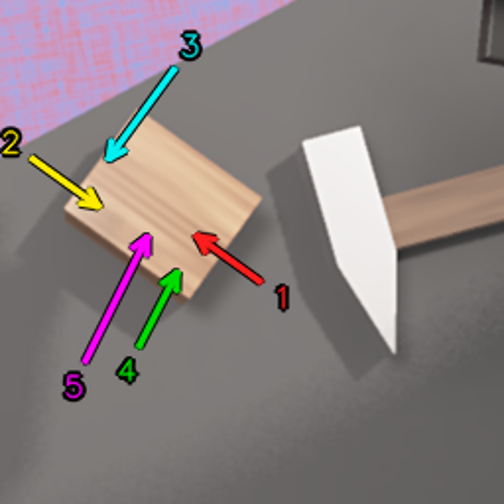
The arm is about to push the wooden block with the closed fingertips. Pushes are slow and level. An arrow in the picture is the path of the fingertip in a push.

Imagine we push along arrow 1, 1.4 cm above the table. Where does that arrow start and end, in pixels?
From (260, 281) to (197, 236)

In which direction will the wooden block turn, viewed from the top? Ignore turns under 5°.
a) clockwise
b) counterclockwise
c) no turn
c
